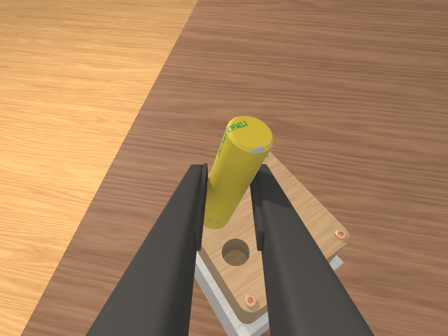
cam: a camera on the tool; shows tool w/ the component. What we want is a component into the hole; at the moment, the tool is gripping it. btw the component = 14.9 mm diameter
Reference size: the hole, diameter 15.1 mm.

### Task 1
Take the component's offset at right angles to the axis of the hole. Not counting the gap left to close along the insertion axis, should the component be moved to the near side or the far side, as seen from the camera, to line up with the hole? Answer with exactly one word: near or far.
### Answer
near
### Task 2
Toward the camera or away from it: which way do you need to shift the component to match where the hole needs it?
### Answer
Toward
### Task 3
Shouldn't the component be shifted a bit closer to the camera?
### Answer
Yes
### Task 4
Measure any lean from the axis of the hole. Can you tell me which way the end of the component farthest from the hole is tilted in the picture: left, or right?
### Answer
Right
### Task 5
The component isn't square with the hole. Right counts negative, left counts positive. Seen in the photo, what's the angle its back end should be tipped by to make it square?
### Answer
15°
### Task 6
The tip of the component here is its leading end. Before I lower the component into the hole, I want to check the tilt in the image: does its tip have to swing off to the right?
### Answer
Yes
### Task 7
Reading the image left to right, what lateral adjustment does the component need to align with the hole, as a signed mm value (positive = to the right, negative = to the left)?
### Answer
+11 mm
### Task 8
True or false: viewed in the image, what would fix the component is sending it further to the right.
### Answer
True
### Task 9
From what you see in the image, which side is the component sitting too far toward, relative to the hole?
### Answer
The left
